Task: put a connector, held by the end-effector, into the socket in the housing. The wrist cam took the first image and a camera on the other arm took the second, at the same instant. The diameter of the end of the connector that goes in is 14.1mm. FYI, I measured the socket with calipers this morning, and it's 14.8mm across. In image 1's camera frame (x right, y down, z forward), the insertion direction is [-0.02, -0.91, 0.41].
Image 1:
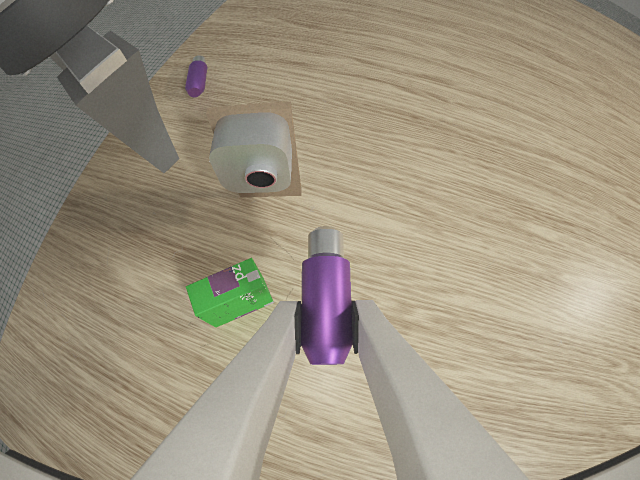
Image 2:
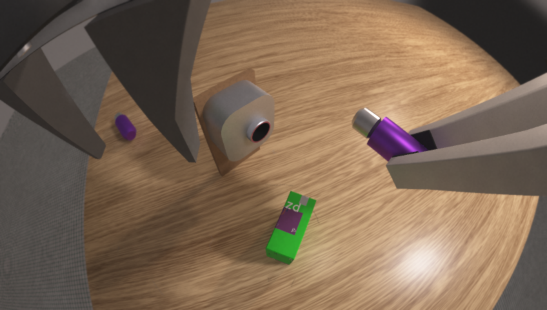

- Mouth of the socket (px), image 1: (260, 179)
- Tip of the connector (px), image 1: (325, 231)
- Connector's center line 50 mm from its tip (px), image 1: (326, 357)
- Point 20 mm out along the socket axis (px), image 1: (257, 212)
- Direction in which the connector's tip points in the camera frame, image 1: [-0.01, -0.92, 0.40]
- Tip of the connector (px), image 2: (356, 115)
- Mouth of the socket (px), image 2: (261, 132)
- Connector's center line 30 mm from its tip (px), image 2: (399, 148)
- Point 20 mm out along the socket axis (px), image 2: (282, 150)
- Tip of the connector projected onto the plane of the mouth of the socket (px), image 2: (300, 79)
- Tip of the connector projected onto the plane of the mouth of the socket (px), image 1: (323, 147)
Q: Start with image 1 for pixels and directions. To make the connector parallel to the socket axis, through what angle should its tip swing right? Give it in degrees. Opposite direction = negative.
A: 0
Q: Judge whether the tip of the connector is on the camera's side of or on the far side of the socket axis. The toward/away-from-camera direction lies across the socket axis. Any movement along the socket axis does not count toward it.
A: Camera's side
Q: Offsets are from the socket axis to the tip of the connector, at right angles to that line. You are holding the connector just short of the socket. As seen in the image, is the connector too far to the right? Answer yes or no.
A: Yes
